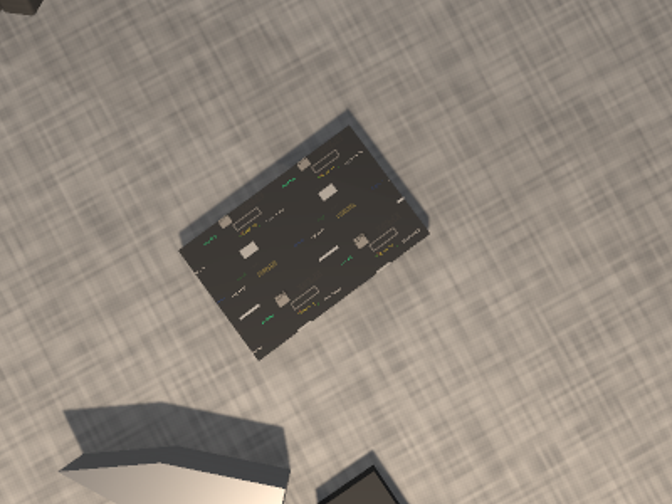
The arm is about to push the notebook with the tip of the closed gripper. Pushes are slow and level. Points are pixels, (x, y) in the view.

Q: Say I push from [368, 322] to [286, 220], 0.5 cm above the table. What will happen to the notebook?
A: It slides along with almost no turn.
